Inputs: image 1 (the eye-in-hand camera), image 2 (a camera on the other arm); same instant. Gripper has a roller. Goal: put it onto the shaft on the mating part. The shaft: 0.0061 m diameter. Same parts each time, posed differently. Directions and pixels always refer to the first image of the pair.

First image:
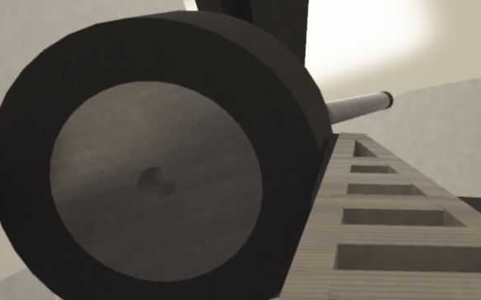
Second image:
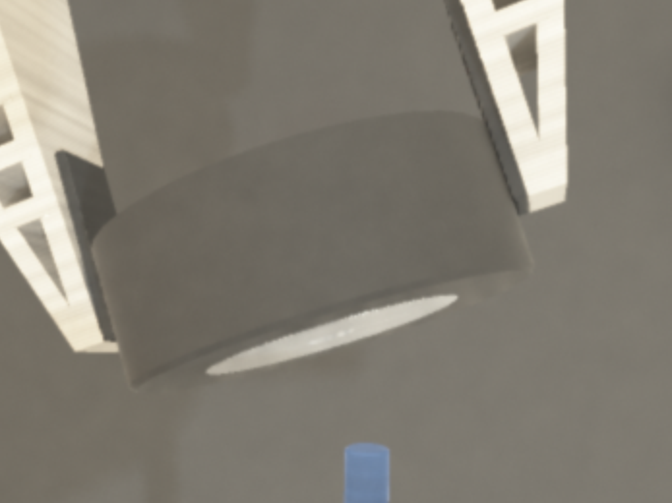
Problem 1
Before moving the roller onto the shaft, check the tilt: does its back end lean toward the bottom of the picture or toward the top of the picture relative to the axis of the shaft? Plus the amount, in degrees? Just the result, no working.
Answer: down, 15°
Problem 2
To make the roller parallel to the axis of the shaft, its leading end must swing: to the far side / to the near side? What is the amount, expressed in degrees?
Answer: near side, 16°
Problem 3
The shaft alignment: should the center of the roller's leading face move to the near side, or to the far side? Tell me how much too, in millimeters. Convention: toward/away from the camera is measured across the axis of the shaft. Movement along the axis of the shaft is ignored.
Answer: far side, 5 mm
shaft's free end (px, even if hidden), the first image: (227, 138)
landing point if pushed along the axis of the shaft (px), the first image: (244, 133)

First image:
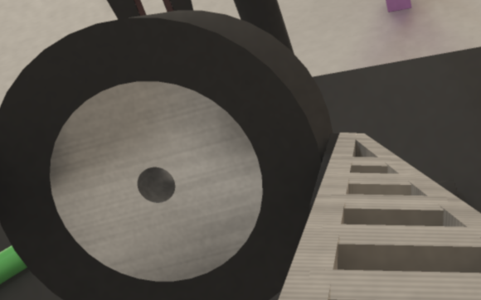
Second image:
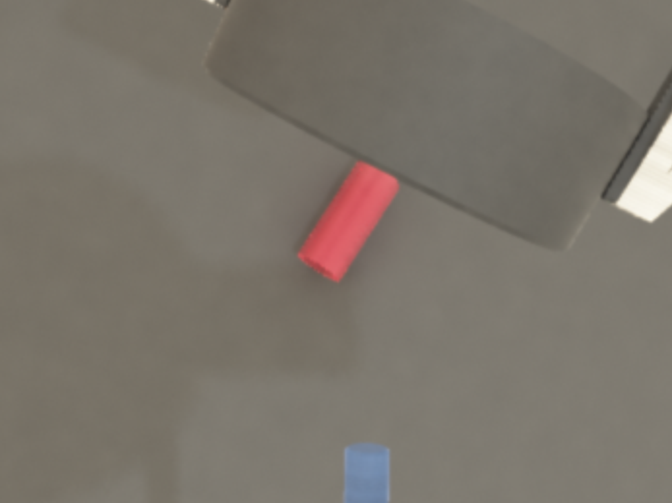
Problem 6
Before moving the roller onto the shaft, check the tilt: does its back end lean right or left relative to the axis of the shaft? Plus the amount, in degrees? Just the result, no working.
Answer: left, 28°
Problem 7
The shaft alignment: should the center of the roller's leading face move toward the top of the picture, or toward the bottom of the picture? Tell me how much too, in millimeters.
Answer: up, 6 mm
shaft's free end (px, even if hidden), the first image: (181, 73)
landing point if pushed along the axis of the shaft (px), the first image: (181, 95)

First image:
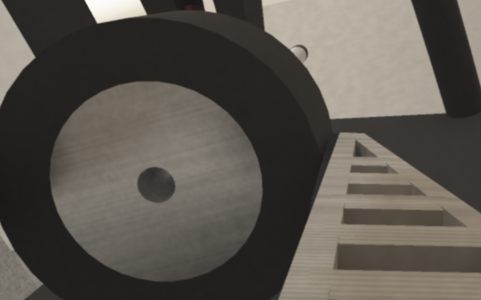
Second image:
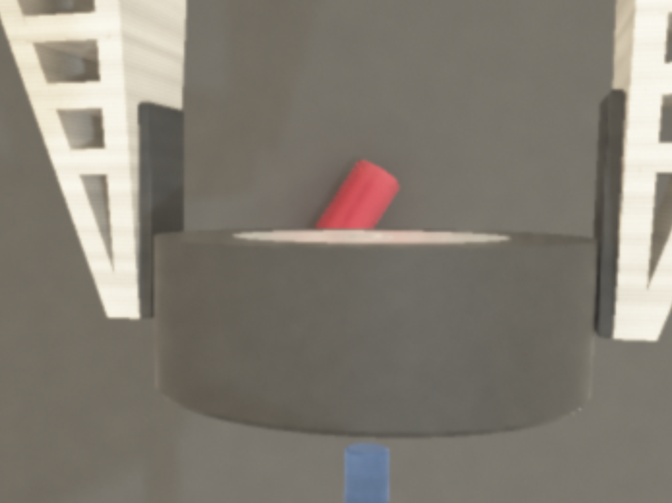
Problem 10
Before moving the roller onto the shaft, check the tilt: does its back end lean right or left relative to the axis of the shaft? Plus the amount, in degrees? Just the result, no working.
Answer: 0°
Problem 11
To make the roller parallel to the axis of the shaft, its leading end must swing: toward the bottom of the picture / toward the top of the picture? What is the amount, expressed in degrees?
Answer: up, 1°
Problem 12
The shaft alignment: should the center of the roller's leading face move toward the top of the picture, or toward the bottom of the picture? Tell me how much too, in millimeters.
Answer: down, 4 mm
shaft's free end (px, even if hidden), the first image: (216, 143)
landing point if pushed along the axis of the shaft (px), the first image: (215, 128)
